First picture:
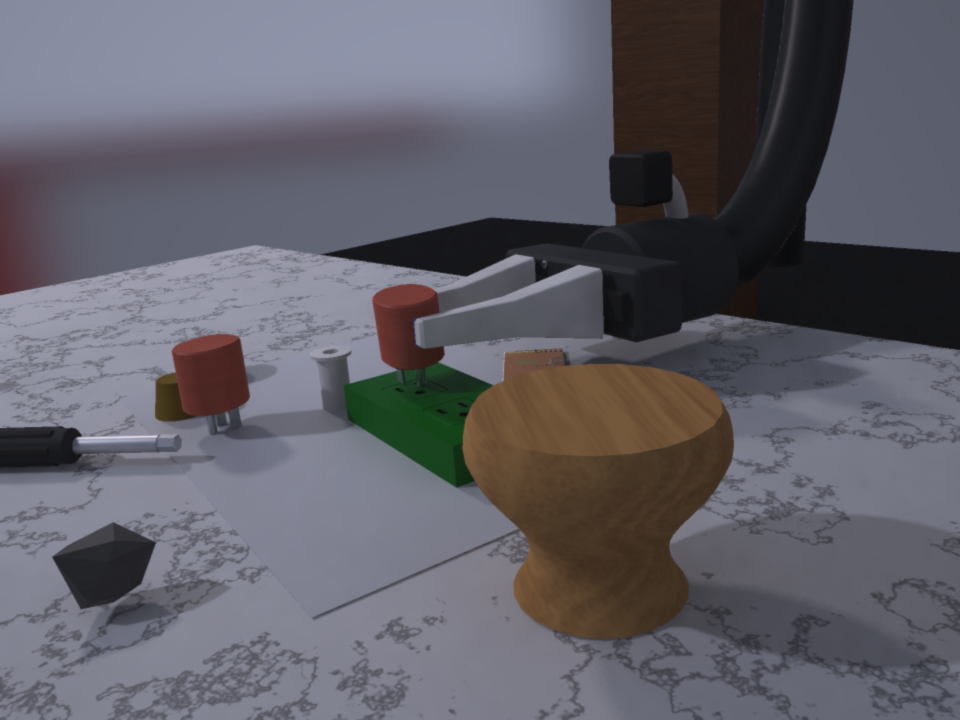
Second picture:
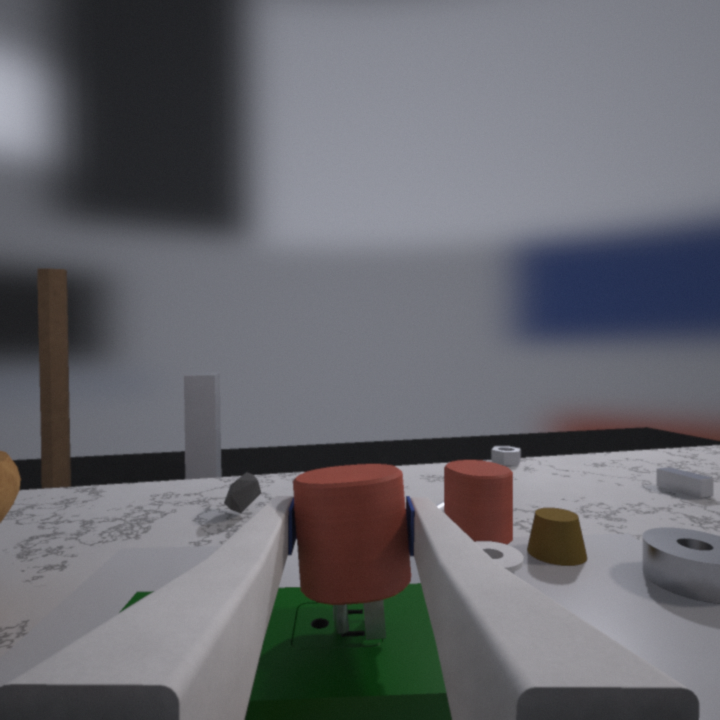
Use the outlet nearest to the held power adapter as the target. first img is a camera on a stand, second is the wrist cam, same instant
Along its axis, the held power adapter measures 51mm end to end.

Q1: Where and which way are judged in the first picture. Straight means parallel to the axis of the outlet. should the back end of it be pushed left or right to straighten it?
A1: right

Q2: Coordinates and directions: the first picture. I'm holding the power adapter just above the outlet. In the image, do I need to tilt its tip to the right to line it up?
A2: No

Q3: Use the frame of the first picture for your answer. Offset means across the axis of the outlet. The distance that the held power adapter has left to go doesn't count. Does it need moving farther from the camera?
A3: No.

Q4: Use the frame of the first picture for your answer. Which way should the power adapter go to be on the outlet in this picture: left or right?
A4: left

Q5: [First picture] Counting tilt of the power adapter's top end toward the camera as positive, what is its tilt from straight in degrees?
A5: 6°

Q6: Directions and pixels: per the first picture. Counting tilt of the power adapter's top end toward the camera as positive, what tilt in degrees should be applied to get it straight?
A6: -6°

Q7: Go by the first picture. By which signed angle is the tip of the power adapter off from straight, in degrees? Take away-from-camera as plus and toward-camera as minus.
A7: +6°
